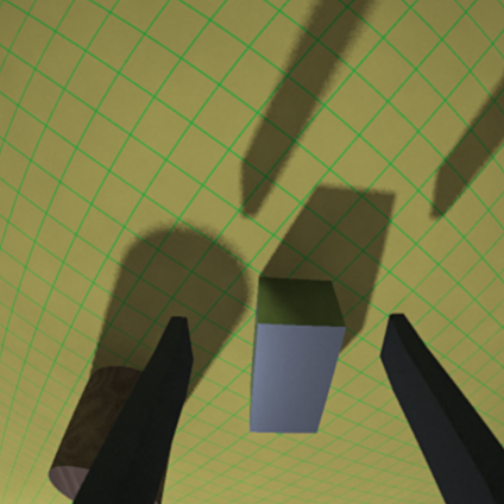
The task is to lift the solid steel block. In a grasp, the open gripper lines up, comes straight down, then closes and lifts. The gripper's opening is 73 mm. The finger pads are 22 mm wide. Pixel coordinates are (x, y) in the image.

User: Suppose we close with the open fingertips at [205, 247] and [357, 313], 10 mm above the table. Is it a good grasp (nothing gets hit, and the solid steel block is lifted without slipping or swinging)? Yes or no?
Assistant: No
